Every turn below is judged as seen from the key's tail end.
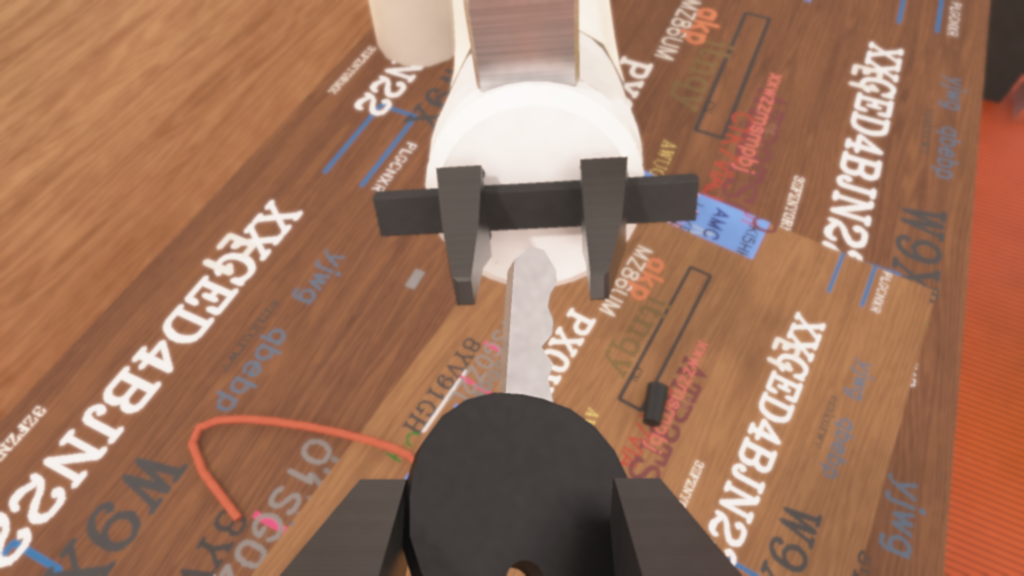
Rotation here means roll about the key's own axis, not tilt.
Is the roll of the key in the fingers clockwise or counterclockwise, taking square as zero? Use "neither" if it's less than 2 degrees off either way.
Clockwise
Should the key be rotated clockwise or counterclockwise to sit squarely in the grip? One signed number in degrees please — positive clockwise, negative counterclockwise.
-20
